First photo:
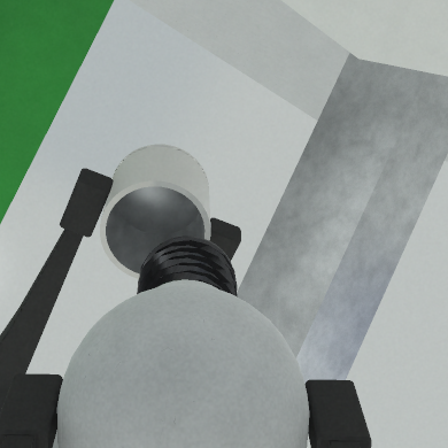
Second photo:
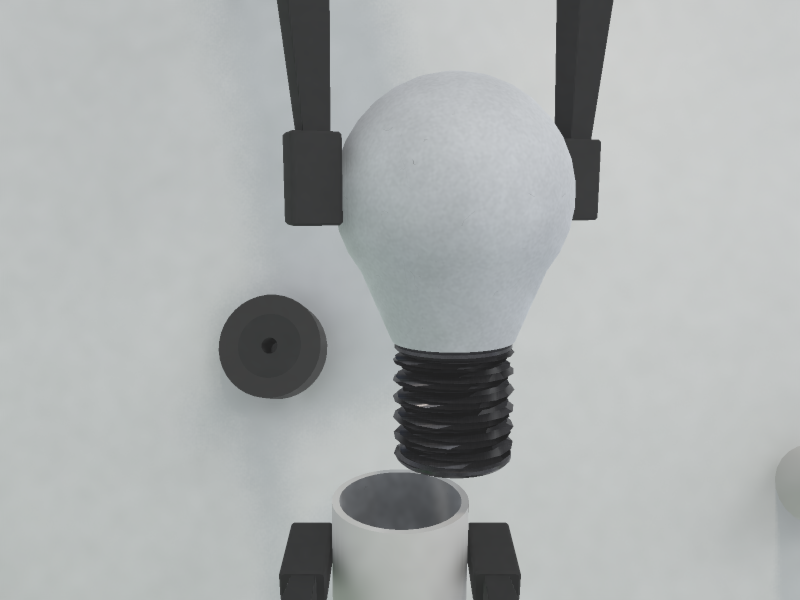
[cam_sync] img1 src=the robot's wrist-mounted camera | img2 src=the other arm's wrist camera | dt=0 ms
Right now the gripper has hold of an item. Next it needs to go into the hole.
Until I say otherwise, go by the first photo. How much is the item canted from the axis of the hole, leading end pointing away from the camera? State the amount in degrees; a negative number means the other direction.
2

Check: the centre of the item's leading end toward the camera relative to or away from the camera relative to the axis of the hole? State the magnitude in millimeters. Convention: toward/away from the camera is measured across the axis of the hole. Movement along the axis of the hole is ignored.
away, 7.0 mm

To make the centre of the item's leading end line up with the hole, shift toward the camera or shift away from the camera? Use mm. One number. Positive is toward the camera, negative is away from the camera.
7.0

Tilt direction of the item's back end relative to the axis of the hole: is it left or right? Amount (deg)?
0°

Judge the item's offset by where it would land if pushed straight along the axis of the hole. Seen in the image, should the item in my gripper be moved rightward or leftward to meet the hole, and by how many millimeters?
Leftward, 9.6 mm

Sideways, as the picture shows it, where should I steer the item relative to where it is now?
Further left

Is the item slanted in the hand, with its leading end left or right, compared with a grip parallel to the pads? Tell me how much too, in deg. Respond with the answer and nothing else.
0°

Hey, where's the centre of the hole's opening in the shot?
(155, 232)

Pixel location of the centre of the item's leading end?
(187, 278)

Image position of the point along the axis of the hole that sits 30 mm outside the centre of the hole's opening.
(149, 288)

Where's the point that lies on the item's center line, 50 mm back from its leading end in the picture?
(184, 393)

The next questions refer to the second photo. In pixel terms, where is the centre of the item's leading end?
(453, 456)

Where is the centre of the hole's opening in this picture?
(400, 498)

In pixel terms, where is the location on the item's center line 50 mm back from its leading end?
(452, 225)

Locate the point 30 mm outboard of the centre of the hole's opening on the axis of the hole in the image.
(401, 370)

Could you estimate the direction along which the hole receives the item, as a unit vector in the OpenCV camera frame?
[-0.01, 0.98, 0.18]

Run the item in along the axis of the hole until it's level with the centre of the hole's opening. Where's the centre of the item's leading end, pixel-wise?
(451, 506)

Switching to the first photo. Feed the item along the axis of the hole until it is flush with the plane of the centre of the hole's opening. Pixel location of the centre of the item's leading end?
(188, 256)

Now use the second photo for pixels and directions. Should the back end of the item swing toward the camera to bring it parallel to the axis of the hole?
yes

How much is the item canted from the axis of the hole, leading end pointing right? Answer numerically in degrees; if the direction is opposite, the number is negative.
1

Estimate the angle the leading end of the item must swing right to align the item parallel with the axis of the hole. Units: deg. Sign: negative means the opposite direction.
-1
